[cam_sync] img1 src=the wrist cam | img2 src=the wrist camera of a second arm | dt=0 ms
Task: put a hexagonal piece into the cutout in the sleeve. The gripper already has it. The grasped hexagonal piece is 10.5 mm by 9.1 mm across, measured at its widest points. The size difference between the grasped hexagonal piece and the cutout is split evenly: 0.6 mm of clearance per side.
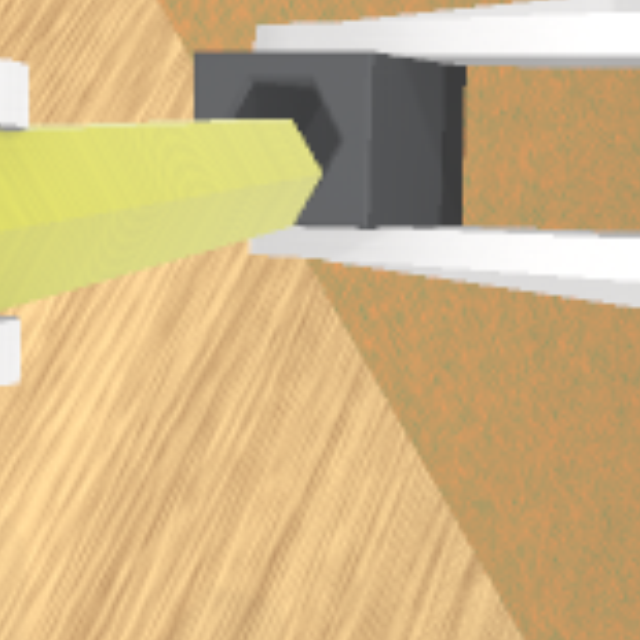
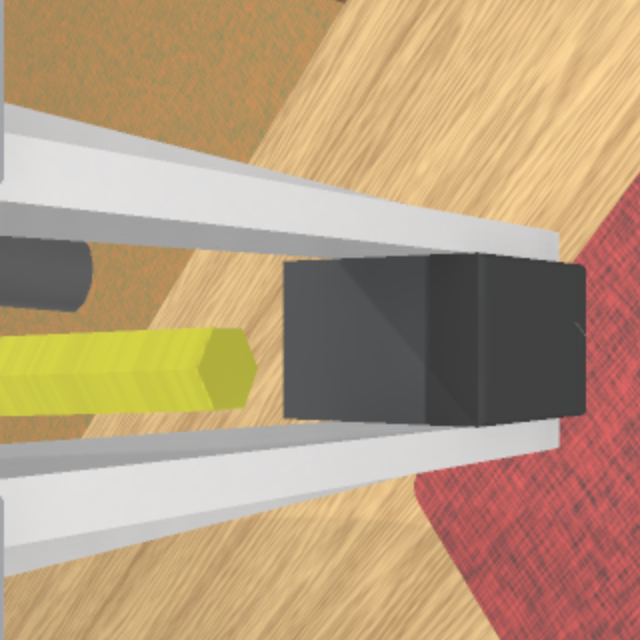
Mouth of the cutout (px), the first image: [278, 138]
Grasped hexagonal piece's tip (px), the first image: [262, 172]
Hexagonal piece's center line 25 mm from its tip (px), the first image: [191, 183]
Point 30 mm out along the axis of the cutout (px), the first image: [116, 128]
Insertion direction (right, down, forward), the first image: [0.36, 0.00, 0.93]
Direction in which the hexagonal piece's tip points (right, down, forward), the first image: [0.14, -0.05, 0.99]
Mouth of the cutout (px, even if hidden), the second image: [346, 340]
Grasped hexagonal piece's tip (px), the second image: [229, 368]
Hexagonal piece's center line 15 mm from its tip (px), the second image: [113, 372]
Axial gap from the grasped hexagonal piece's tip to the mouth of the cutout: 12.8 mm
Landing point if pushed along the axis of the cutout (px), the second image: [314, 370]
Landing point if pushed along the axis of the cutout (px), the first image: [322, 174]
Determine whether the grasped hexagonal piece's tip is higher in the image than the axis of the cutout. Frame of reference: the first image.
No
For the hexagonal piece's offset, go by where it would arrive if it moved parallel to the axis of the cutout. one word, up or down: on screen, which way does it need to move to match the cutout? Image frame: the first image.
up
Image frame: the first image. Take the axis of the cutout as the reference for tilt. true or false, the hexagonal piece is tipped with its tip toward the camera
false
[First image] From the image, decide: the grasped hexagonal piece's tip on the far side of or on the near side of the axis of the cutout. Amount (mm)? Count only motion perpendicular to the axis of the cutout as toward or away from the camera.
Near side, 4.5 mm
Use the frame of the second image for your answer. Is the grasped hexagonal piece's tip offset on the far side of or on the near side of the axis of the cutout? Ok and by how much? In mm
Near side, 4.4 mm
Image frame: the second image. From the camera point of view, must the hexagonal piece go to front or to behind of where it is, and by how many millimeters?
To behind, 4.4 mm
